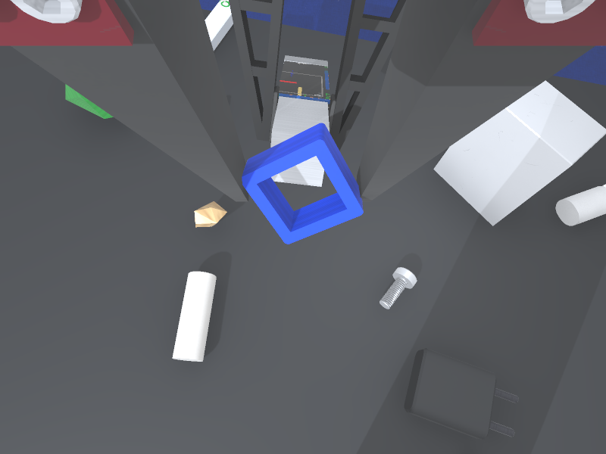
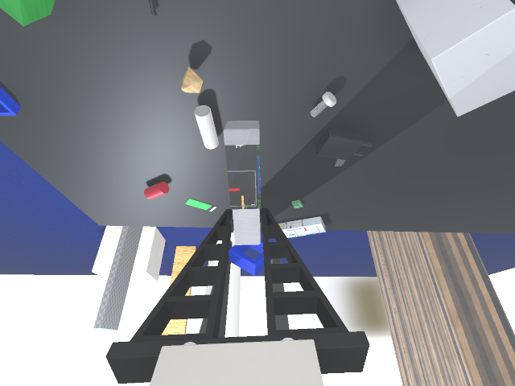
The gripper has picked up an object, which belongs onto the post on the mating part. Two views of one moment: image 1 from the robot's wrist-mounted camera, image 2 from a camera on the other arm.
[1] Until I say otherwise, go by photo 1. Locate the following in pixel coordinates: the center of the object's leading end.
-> (305, 176)

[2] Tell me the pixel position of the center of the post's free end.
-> (297, 159)

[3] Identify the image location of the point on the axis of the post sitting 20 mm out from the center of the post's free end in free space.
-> (295, 192)

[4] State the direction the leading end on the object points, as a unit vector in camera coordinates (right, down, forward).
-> [0.07, -0.59, 0.80]

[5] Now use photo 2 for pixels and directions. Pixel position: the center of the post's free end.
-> (248, 236)

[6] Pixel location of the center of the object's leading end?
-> (252, 247)

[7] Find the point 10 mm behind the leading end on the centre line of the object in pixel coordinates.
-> (252, 257)

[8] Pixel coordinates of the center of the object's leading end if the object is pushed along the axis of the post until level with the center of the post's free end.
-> (251, 236)

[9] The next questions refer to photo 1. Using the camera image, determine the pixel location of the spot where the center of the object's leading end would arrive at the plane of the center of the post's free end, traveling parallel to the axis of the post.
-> (305, 160)

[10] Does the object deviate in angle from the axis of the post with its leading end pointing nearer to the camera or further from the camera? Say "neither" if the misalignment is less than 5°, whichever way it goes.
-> neither

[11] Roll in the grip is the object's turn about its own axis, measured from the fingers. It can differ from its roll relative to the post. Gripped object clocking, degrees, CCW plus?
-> +29°

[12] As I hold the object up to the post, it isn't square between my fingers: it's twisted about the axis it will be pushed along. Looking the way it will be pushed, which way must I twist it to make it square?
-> Clockwise
